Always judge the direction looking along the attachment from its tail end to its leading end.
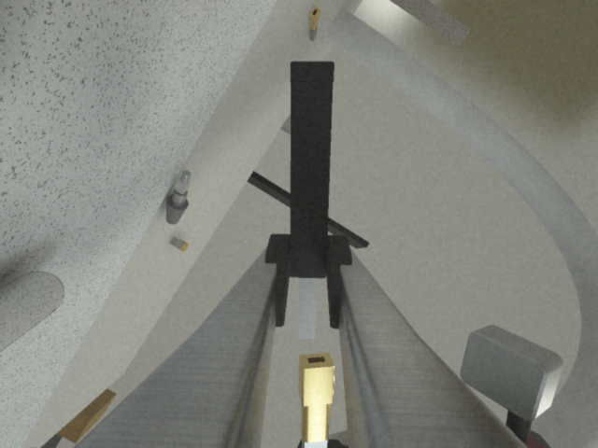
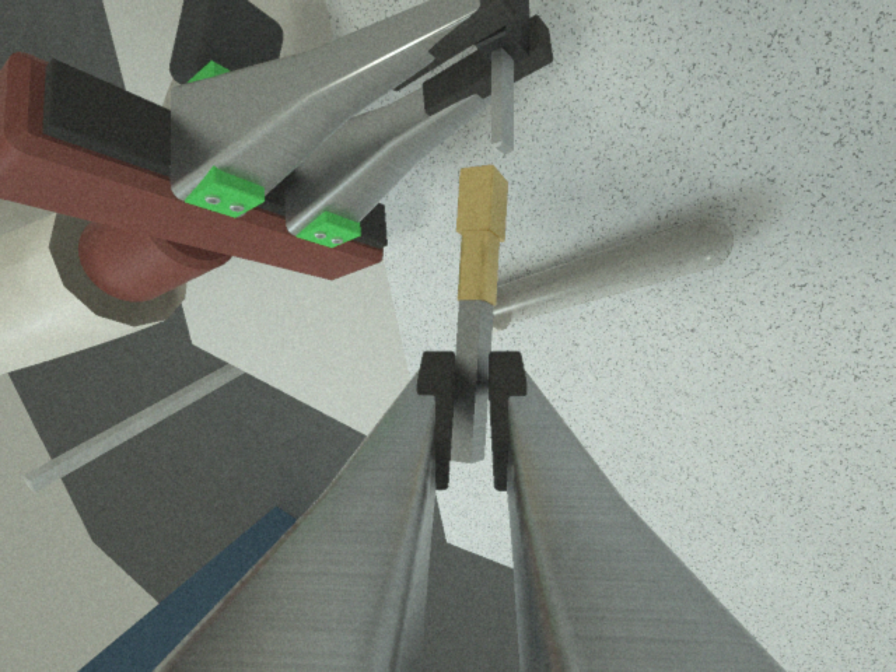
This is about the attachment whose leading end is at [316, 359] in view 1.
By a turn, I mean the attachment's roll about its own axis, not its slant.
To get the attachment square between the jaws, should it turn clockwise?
yes

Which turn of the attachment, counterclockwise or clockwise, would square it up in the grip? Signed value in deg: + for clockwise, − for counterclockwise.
+21.9
